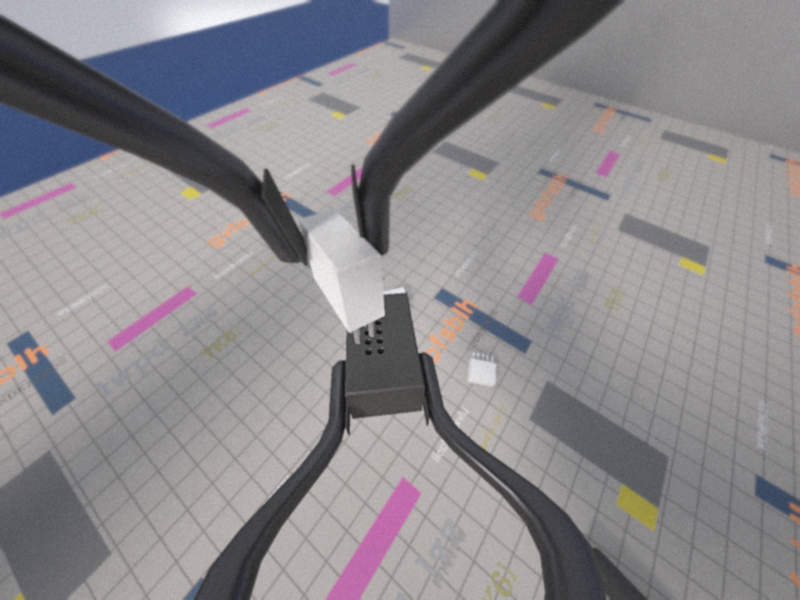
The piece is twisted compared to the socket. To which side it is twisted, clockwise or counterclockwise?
Counterclockwise
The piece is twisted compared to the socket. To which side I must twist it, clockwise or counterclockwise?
Clockwise
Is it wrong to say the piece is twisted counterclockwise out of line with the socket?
No
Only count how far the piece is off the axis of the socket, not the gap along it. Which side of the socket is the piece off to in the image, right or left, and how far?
Left, 5.2 mm
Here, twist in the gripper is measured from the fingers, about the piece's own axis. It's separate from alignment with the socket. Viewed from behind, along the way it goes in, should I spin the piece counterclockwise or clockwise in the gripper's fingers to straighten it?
clockwise
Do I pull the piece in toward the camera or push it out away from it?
Push it out away from the camera, 7.9 mm.
